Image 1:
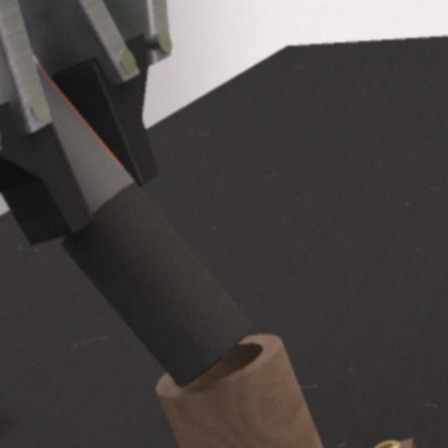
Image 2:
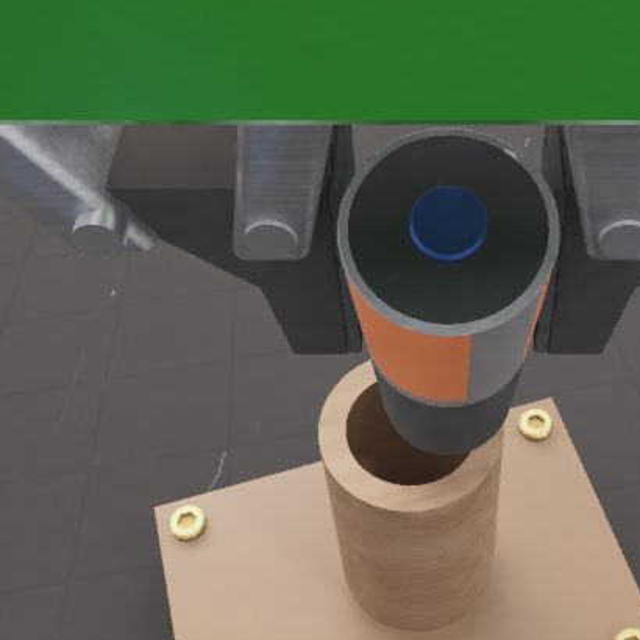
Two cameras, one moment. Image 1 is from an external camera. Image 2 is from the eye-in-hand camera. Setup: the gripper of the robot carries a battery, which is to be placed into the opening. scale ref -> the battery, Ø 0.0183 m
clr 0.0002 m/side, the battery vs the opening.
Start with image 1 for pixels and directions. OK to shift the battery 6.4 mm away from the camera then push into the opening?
Not yet. Swing the battery's back end 17.5° right and 12.1° toward the camera, pivoting on its tip. Then make that move, and guide it straight in.
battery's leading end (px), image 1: (217,358)
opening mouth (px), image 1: (218,364)
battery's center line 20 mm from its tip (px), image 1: (149,276)
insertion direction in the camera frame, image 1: [0.37, 0.87, 0.32]
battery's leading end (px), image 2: (447,391)
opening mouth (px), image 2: (411,426)
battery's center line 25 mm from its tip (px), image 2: (447,347)
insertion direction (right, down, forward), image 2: [0.00, 0.62, 0.78]
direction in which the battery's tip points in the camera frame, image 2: [0.00, 0.30, 0.95]
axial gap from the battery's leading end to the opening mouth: 3.2 mm
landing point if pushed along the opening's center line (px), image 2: (447,403)
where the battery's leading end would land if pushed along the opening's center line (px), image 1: (223,373)
